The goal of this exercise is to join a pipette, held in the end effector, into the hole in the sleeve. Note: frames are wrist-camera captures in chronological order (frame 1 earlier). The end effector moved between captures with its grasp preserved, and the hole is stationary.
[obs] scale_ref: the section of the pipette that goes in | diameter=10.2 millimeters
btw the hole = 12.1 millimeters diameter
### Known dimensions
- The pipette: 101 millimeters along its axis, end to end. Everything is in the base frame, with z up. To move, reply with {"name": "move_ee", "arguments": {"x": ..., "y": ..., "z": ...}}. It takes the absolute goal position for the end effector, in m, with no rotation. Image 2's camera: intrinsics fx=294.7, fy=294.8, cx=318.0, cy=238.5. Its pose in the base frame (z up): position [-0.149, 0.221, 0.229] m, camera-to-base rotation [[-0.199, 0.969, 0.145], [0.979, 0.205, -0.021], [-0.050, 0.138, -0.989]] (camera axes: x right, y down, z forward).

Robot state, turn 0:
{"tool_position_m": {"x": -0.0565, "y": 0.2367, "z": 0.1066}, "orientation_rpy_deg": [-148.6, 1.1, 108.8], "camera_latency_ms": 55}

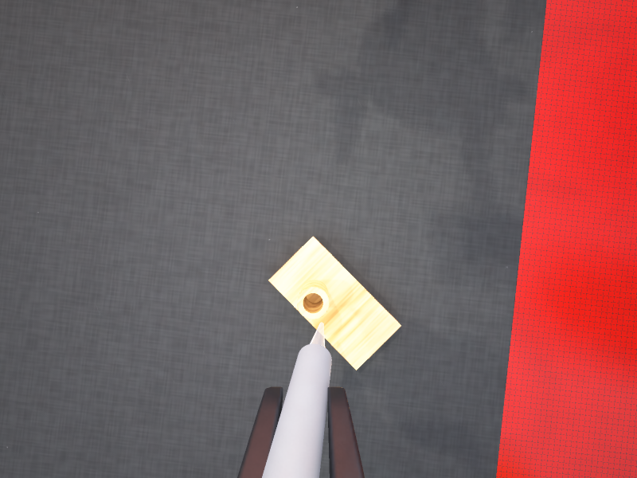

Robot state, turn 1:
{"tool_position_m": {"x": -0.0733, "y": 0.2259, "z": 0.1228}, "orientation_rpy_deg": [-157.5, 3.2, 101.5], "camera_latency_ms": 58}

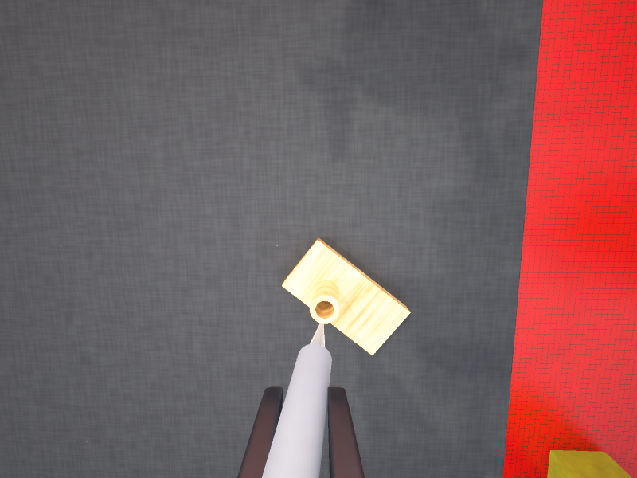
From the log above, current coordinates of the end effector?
{"x": -0.0733, "y": 0.2259, "z": 0.1228}

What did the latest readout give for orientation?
[-157.5, 3.2, 101.5]

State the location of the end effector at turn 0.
{"x": -0.0565, "y": 0.2367, "z": 0.1066}

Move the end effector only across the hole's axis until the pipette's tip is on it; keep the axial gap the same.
{"name": "move_ee", "arguments": {"x": -0.0739, "y": 0.2269, "z": 0.1228}}
